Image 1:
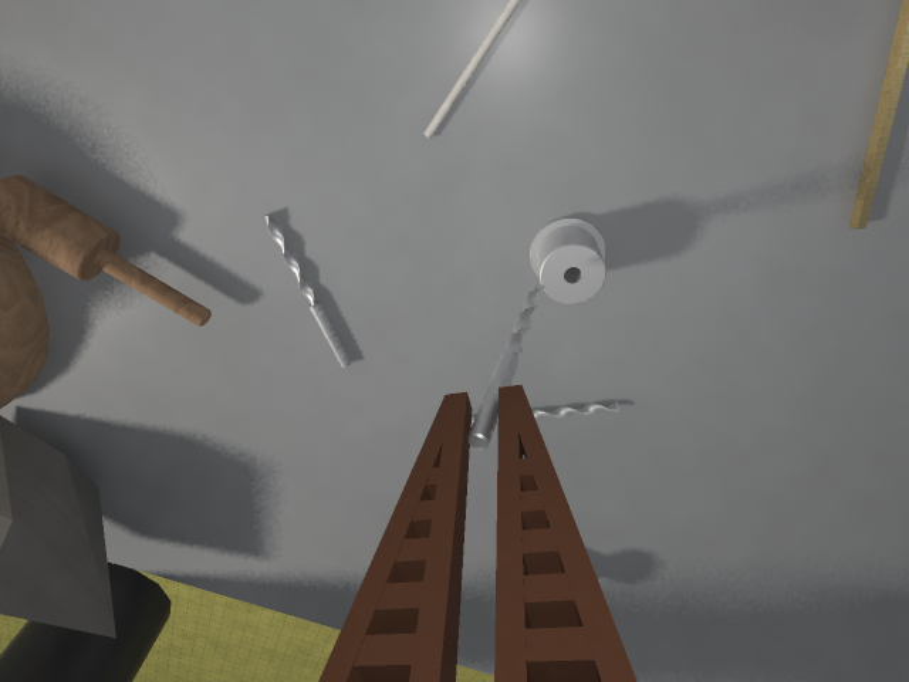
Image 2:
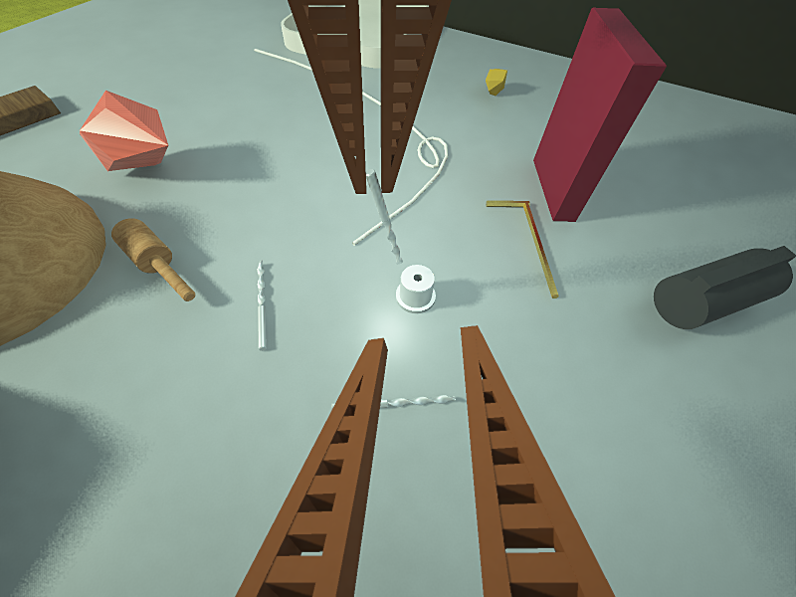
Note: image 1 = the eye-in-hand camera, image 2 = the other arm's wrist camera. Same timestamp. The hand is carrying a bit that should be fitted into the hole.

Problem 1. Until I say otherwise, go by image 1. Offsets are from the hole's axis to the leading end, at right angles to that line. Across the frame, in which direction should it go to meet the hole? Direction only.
right
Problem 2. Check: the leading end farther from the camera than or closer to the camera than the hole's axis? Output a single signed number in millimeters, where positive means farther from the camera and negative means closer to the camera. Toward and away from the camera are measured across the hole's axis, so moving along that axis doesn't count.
-3.0
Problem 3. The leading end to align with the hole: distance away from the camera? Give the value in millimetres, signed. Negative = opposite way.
3.0
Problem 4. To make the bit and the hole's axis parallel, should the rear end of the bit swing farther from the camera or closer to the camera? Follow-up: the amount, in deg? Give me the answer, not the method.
closer, 1°
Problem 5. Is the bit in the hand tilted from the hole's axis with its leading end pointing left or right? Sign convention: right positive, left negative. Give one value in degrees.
14
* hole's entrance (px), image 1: [572, 275]
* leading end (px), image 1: [537, 287]
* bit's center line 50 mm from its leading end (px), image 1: [486, 420]
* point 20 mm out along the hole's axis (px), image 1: [582, 309]
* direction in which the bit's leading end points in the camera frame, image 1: [0.31, -0.55, 0.77]
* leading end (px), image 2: [399, 262]
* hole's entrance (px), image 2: [417, 277]
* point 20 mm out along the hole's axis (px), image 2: [421, 251]
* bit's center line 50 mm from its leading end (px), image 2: [374, 184]
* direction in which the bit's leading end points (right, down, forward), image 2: [0.20, 0.52, 0.83]
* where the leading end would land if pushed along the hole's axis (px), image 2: [398, 274]
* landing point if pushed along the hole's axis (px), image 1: [535, 272]
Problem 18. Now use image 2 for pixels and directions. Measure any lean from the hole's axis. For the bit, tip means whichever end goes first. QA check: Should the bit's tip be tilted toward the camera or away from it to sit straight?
The tip should be tilted 4° toward the camera.
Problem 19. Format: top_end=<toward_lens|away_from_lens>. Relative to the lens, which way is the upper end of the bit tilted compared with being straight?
top_end=toward_lens
